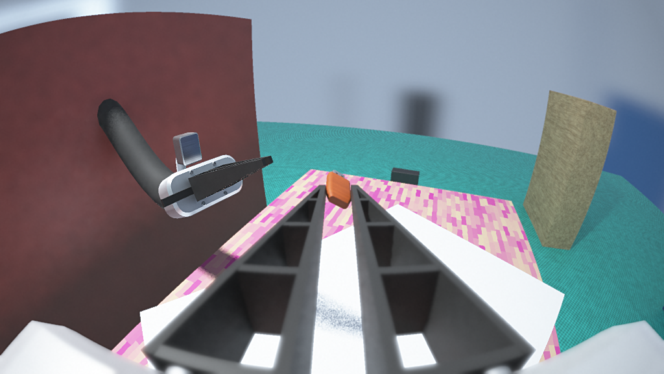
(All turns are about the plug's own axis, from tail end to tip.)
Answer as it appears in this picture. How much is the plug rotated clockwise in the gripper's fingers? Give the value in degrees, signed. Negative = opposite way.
+30.9
